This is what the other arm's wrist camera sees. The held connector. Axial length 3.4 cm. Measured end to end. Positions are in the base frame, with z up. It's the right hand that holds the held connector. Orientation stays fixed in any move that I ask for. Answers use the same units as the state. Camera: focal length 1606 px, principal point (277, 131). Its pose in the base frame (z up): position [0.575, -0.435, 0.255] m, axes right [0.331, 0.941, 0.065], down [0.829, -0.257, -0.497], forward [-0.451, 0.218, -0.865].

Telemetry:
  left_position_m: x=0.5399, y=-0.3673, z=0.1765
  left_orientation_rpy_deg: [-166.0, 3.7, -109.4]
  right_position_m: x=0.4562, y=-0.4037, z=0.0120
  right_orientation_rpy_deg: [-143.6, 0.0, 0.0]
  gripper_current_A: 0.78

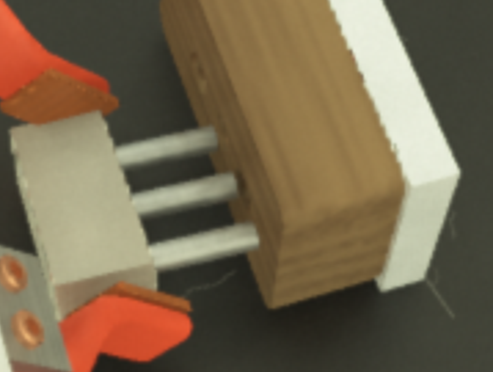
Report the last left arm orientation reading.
[-166.0, 3.7, -109.4]
